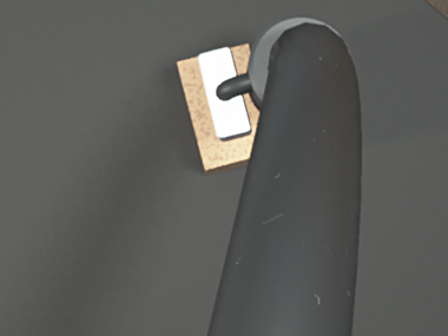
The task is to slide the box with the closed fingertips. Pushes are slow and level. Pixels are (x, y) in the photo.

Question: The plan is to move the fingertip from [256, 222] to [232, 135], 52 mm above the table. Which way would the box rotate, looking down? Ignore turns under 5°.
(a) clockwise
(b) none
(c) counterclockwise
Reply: b

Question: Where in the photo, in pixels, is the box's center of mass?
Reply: [226, 112]

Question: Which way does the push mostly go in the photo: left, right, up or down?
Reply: up
